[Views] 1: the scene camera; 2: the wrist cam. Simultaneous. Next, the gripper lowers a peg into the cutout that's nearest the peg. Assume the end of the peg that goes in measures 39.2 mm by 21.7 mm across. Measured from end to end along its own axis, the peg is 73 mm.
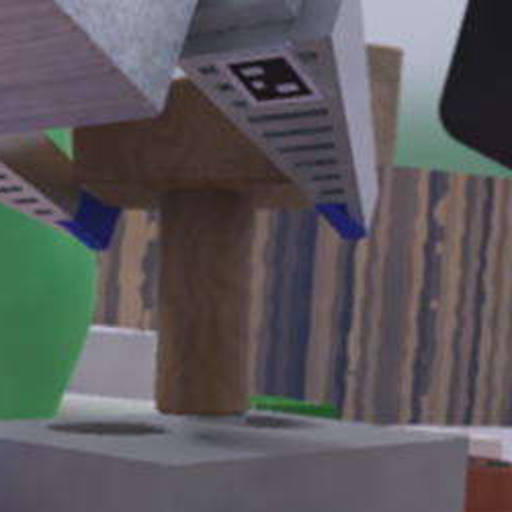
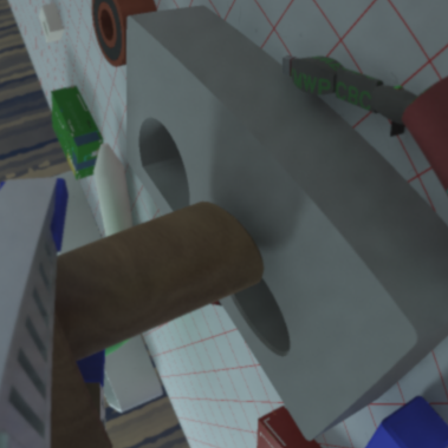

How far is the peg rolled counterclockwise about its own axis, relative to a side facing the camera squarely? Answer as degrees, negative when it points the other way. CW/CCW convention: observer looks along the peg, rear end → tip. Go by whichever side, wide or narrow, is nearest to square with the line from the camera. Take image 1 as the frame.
-4.9

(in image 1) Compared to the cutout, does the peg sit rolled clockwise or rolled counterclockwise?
Counterclockwise

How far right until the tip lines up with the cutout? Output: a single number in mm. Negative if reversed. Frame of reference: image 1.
-20.3

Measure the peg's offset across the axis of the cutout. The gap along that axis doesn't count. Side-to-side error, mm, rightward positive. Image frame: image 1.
20.3 mm

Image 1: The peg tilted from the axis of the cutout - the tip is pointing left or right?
Right

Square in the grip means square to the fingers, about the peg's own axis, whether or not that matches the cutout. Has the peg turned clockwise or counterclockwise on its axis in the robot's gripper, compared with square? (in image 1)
Counterclockwise

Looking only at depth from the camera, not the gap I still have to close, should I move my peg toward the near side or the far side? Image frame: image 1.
Toward the far side.

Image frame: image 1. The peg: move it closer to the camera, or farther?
Farther

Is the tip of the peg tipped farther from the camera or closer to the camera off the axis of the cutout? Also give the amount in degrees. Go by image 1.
Closer, 2.7°

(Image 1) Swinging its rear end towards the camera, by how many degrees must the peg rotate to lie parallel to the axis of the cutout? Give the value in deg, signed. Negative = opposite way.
2.7

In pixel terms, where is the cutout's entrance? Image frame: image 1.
[114, 428]

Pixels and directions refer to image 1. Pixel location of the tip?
[201, 413]

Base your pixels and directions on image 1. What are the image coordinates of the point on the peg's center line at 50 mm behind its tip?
[207, 200]

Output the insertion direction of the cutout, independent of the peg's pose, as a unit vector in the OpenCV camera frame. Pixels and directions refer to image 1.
[-0.06, 0.99, 0.09]

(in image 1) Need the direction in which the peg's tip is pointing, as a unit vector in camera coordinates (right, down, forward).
[-0.02, 1.00, 0.04]

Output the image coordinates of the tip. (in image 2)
[227, 240]

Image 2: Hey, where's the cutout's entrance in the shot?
[250, 296]

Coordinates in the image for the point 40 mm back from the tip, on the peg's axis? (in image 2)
[92, 294]

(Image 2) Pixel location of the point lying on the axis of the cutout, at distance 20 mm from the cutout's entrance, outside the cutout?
[192, 321]

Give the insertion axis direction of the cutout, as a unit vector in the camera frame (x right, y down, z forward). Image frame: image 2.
[0.90, -0.35, 0.27]

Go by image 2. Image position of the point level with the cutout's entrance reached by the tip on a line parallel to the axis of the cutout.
[242, 234]

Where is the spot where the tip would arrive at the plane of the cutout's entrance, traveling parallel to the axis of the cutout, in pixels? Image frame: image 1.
[200, 434]
